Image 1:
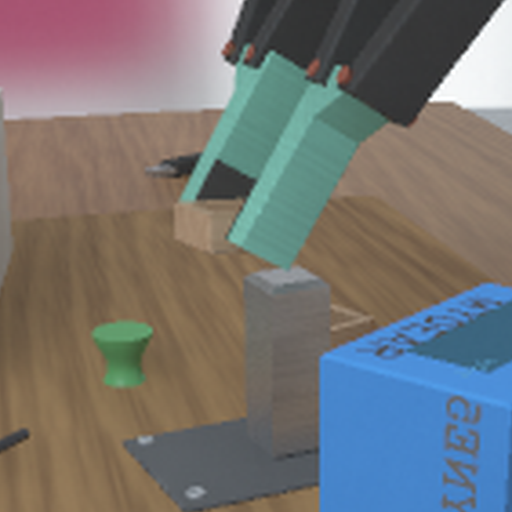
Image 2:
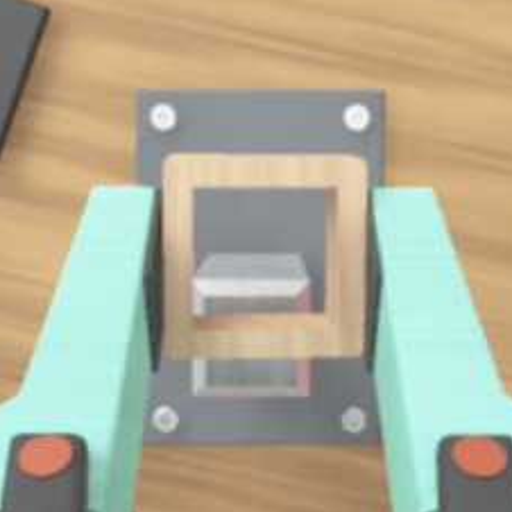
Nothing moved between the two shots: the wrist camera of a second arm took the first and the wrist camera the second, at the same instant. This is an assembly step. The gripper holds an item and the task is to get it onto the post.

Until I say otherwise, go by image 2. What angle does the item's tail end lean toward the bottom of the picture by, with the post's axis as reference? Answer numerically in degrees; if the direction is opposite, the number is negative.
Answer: 3

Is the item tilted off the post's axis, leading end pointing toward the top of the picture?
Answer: Yes

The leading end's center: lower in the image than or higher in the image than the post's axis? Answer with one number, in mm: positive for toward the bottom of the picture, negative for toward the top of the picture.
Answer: -14.3

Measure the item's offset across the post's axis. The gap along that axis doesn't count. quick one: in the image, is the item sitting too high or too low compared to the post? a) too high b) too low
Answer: a

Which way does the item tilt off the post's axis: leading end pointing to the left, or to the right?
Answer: Left
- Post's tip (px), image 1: (286, 275)
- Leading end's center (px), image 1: (234, 243)
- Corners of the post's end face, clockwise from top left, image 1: (253, 272), (297, 265), (320, 278), (274, 285)
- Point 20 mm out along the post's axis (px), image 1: (285, 202)
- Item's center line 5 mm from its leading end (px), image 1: (234, 224)
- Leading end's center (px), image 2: (260, 248)
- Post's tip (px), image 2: (250, 340)
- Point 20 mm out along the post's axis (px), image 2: (248, 368)
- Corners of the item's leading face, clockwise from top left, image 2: (165, 154), (354, 154), (351, 338), (167, 341)
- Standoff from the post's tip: 10.4 mm
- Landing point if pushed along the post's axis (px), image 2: (260, 243)
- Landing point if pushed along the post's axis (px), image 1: (235, 281)

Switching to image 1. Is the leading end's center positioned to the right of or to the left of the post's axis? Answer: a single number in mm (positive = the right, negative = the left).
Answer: -13.6

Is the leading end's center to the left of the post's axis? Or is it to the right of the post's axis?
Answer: Left

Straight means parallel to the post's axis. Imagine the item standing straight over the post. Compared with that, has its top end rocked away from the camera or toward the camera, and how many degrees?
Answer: Away from the camera, 5 degrees.

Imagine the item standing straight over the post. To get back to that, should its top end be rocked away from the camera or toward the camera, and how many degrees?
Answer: Toward the camera, 5 degrees.
